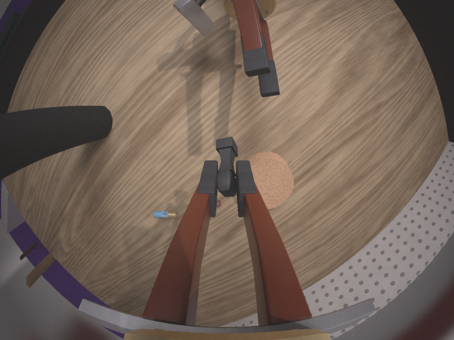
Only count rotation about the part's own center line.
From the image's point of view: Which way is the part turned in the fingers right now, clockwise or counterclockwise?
counterclockwise

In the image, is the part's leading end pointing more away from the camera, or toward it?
away

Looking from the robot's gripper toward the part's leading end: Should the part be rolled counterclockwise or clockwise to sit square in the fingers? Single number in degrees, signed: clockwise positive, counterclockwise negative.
19

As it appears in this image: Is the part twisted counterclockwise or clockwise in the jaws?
counterclockwise
